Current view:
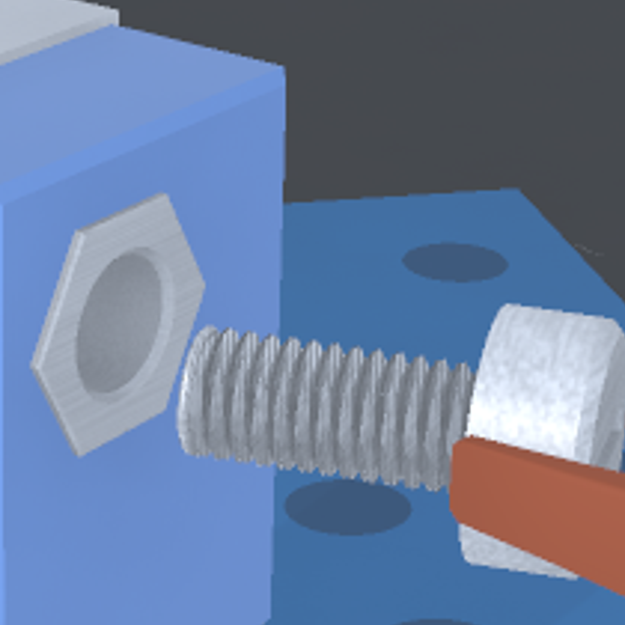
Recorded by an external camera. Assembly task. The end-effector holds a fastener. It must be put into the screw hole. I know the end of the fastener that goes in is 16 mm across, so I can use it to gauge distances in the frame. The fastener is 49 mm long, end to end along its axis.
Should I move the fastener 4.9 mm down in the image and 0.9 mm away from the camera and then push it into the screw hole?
No. That move goes the wrong way. Swing the fastener's tail end 8 degrees down in the image and 17 degrees toward the camera, pivoting on its tip. Shift the fastener 4.9 mm up in the image and 0.9 mm away from the camera. Then guide it straight in.
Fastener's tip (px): (196, 389)
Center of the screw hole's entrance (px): (126, 325)
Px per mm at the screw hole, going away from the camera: 4.7
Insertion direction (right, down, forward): [-0.87, -0.23, 0.44]
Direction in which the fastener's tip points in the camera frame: [-0.98, -0.14, 0.15]

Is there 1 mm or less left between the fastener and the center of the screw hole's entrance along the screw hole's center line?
No
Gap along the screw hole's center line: 12.7 mm
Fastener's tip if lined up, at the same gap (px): (212, 351)
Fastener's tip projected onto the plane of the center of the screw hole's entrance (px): (110, 363)
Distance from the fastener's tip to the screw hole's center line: 5.0 mm
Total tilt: 19 degrees
